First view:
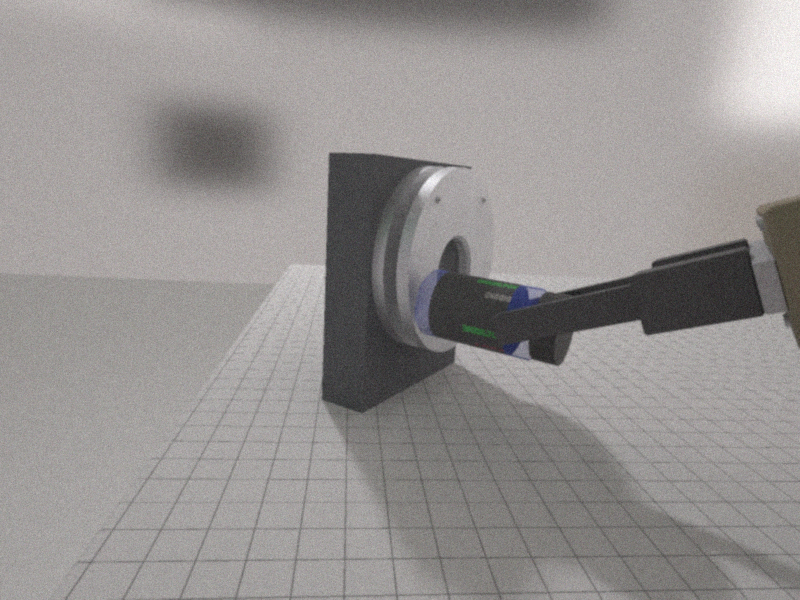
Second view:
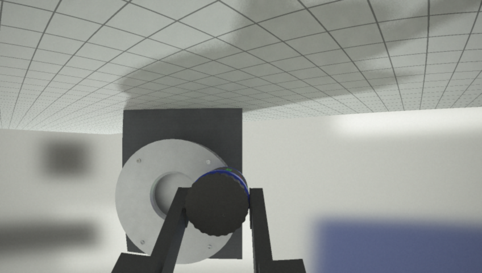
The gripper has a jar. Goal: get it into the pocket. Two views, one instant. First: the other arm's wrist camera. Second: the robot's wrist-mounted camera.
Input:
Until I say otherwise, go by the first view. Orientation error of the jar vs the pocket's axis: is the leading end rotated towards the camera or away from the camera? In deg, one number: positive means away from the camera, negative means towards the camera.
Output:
-1
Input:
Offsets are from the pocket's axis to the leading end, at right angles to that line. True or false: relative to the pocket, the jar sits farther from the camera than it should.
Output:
False
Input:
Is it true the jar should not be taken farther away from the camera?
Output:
No
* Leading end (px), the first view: (429, 301)
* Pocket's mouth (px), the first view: (454, 272)
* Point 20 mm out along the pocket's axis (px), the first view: (485, 277)
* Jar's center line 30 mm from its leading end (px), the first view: (481, 312)
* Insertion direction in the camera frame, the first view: [-0.84, -0.17, 0.52]
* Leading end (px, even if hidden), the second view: (225, 188)
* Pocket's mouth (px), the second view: (174, 197)
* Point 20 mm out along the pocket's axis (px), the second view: (168, 202)
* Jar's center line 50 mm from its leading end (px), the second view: (220, 198)
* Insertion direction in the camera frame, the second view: [0.00, 0.05, 1.00]
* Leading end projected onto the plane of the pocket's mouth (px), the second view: (226, 187)
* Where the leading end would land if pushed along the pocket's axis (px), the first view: (416, 299)
